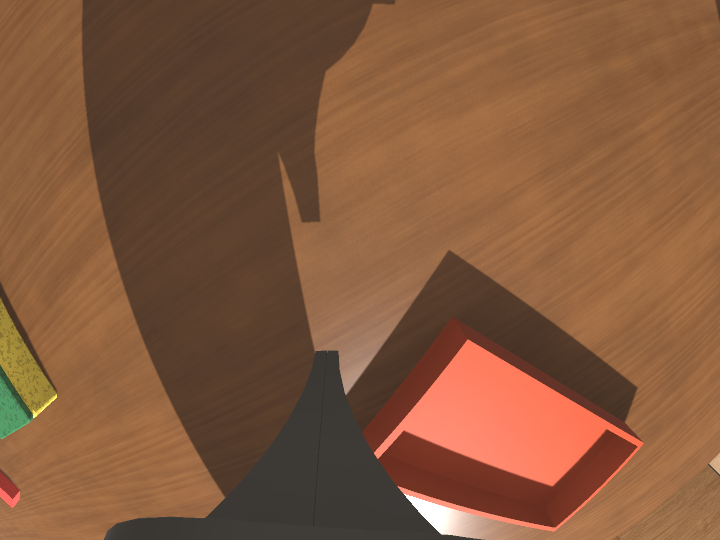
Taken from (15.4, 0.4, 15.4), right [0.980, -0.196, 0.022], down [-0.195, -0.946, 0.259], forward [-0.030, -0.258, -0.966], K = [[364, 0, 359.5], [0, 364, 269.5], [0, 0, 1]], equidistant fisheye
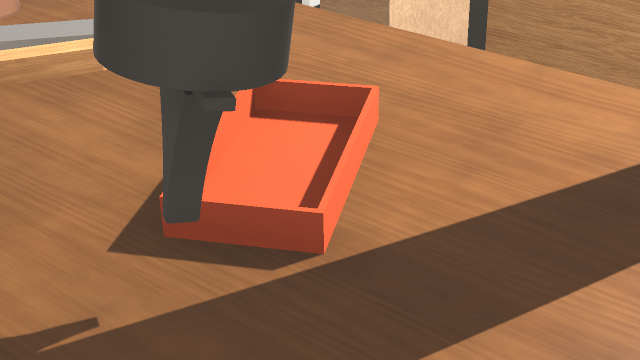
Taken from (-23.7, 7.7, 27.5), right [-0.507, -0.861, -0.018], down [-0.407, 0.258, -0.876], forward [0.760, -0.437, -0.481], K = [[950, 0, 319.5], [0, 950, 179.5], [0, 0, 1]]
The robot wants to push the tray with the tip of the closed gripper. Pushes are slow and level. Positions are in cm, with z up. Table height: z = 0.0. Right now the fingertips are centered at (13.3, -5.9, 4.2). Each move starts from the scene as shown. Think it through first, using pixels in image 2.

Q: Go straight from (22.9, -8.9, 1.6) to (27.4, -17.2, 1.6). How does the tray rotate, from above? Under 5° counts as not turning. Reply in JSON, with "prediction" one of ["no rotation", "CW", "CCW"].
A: Center of mass: (282, 160)
Path: (167, 170) to (258, 110)
Looking along the push, its line passes 4.3 cm left of the center of mass.
Pushing on the left turns it clockwise.
Answer: {"prediction": "CW"}

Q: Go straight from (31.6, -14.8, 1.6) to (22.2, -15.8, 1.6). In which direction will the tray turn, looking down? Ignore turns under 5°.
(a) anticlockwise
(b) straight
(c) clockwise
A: Center of mass: (282, 160)
Path: (199, 97) to (278, 146)
The line of the push goes through the center of mass.
The fingertip meets that side 41° from head-on, so it slides along it, and the force ends up left of the center of mass.
That turns it clockwise.
Answer: c

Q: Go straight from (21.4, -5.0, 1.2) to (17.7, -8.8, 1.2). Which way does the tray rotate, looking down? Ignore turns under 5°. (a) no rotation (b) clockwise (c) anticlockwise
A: Center of mass: (282, 160)
Path: (112, 206) to (203, 215)
Looking along the push, its line passes 7.8 cm right of the center of mass.
Pushing on the right turns it counterclockwise.
Answer: c

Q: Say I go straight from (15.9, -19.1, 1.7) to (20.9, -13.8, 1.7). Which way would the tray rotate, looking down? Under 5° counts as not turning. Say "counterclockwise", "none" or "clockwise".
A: Center of mass: (282, 160)
Path: (380, 171) to (258, 160)
Looking along the push, its line passes 2.0 cm left of the center of mass.
Pushing on the left turns it clockwise.
Answer: clockwise
